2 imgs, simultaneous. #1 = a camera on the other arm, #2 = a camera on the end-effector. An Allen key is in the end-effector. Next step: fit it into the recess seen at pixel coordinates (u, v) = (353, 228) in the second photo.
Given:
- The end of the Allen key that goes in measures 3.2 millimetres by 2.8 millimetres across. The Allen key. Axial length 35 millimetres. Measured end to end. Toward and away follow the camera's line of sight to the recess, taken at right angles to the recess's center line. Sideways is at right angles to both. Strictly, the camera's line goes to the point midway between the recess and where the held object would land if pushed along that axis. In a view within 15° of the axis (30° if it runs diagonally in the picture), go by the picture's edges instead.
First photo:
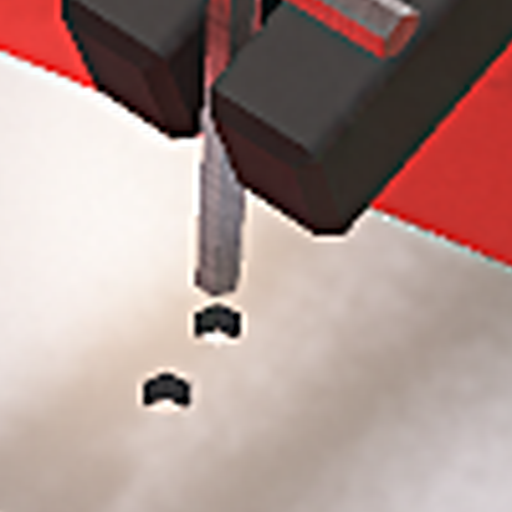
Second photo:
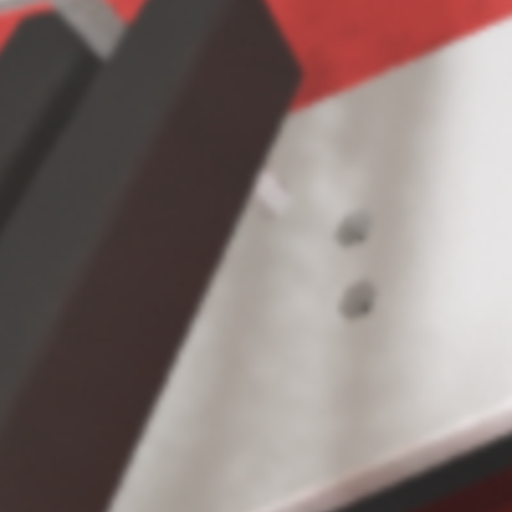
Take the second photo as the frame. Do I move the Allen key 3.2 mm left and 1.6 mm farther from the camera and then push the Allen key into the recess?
No. That move goes the wrong way. Turn the Allen key 12° counterclockwise, as seen from its rear end. Shift the Allen key 3.2 mm right and 1.6 mm farther from the camera. Then slide it straight in.
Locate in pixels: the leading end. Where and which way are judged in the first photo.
[217, 281]
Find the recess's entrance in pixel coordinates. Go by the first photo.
[167, 393]
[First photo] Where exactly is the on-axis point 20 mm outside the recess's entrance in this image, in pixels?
[173, 218]
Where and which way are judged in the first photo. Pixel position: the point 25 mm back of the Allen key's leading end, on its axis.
[232, 34]
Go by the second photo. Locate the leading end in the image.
[275, 204]
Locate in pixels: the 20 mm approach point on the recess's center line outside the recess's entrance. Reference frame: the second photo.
[243, 108]
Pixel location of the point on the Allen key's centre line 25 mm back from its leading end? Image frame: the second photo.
[118, 40]
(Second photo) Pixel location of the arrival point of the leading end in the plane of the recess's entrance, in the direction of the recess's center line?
[335, 267]
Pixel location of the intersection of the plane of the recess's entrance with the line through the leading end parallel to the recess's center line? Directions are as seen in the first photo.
[212, 374]
